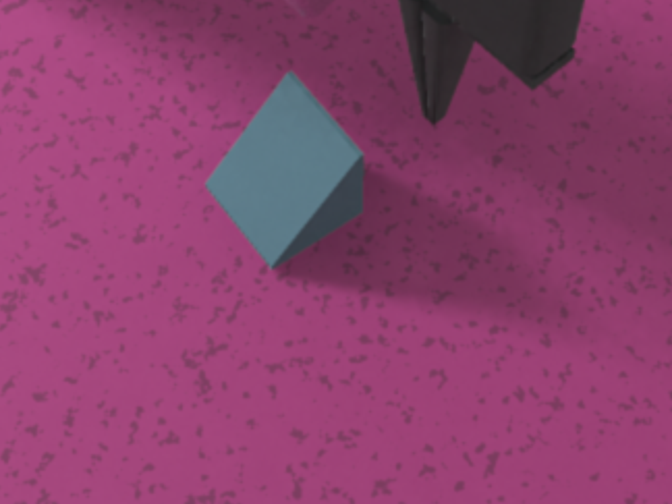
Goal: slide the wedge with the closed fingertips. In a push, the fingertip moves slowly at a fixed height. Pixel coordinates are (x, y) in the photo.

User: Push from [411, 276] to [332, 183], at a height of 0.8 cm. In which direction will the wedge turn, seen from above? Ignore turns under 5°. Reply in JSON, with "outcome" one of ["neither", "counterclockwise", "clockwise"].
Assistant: {"outcome": "counterclockwise"}
